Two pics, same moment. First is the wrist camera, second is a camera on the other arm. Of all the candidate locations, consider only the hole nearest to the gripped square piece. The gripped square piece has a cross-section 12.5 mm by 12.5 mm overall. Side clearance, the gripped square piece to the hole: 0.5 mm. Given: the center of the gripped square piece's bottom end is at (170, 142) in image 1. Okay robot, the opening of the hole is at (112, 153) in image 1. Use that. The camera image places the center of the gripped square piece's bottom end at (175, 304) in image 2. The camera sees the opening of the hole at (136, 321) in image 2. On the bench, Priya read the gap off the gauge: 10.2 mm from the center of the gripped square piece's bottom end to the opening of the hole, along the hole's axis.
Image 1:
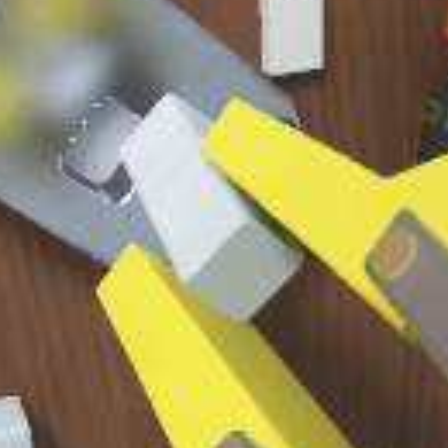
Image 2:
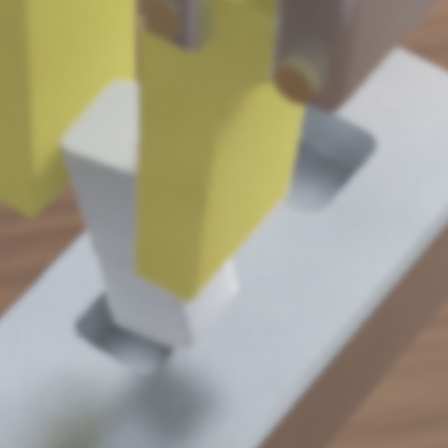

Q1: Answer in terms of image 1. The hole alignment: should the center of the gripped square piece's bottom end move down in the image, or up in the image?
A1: Down
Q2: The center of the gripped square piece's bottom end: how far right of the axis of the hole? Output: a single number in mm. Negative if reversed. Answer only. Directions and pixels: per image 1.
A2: +5.1
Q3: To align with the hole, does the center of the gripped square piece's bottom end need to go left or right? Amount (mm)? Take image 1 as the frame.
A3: Left, 5.1 mm
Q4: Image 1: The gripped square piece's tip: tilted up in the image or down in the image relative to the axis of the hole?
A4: Up
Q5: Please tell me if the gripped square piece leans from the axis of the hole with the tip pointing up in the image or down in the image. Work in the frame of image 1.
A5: Up
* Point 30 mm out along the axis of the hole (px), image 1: (184, 230)
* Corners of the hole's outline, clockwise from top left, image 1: (105, 94), (168, 140), (118, 209), (54, 166)
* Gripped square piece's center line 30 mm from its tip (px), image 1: (242, 269)
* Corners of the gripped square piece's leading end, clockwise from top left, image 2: (163, 255), (242, 286), (188, 355), (108, 322)
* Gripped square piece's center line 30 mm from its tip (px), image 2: (129, 130)
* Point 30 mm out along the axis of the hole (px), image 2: (140, 162)
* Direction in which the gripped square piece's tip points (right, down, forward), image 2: [0.17, 0.53, 0.83]
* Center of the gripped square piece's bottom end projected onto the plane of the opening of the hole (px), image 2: (173, 354)
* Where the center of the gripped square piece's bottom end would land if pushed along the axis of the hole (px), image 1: (146, 121)
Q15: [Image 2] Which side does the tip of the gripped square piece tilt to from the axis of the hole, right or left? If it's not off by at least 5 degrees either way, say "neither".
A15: Right
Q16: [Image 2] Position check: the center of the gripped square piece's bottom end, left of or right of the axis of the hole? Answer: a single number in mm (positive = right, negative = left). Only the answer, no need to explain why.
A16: +5.0
